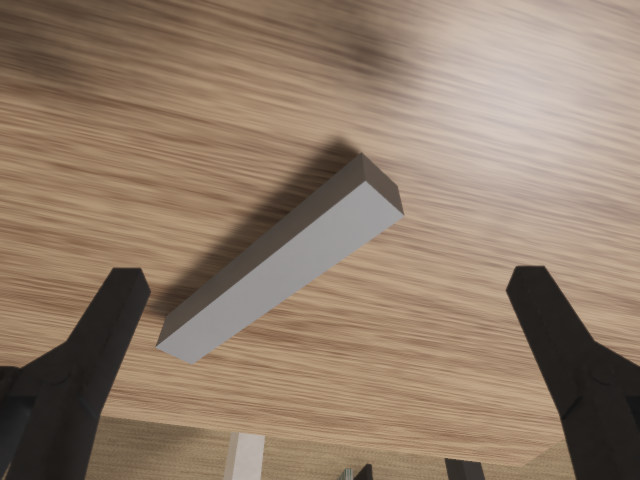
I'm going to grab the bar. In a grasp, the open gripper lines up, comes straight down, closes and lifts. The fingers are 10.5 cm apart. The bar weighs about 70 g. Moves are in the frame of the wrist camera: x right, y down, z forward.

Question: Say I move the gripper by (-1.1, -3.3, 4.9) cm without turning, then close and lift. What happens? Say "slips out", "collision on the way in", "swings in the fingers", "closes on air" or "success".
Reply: slips out

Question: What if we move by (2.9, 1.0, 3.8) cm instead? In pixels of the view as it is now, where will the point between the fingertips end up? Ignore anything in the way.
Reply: (401, 297)
